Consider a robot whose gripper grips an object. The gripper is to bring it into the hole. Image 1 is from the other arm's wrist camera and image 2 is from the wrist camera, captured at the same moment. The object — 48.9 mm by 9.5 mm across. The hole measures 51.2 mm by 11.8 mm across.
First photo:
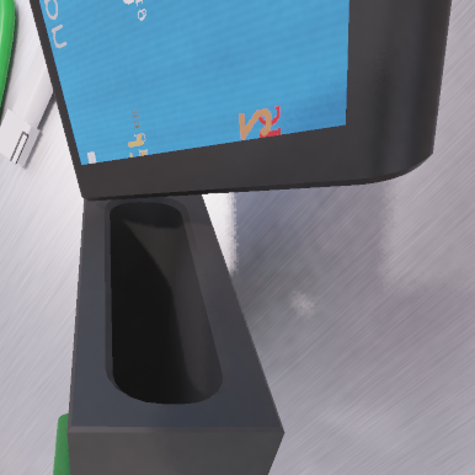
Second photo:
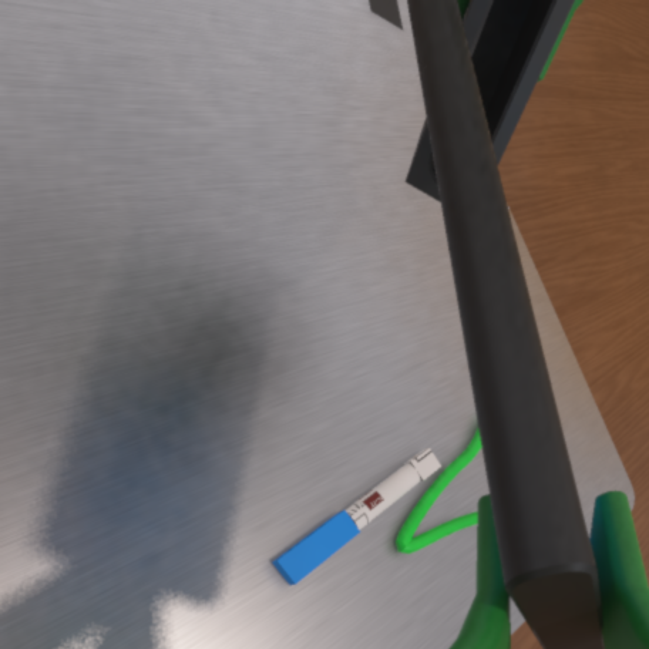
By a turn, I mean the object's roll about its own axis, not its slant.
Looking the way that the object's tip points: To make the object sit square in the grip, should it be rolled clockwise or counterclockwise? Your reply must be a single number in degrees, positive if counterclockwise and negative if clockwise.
-10
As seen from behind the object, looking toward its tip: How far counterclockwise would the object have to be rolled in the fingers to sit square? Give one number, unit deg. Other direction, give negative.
-10
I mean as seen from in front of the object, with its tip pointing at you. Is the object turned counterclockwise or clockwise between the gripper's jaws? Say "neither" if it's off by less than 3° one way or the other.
clockwise
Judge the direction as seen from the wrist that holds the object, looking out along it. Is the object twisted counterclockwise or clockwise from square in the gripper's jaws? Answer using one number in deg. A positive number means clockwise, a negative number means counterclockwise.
-10
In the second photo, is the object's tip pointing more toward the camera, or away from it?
away
